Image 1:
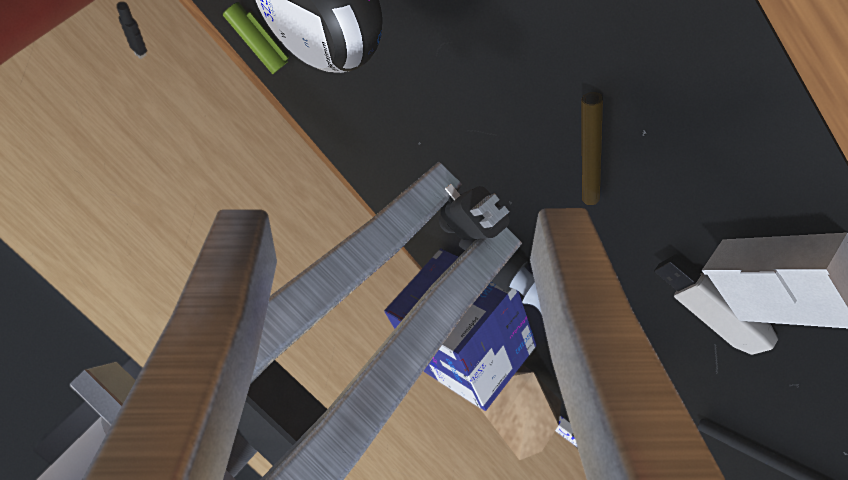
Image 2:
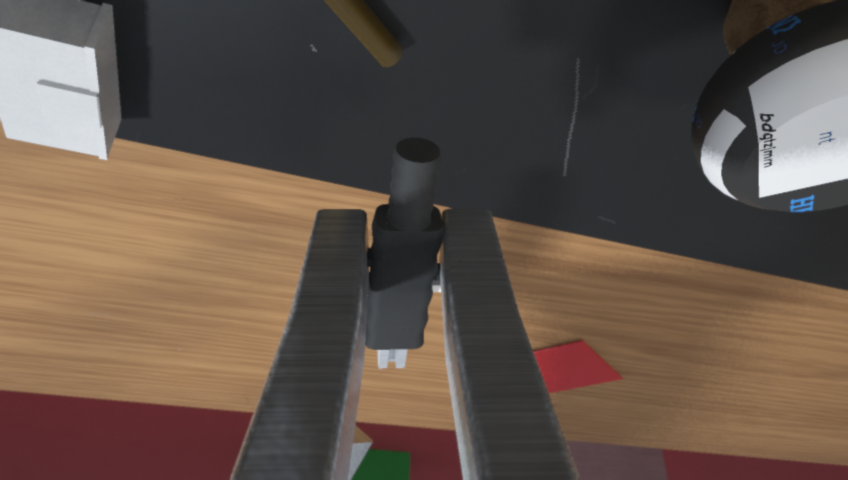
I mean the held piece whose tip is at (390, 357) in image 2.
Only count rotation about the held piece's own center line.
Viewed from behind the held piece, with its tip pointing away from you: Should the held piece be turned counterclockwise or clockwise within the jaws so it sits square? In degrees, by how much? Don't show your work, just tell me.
5° clockwise

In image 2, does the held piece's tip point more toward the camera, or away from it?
away
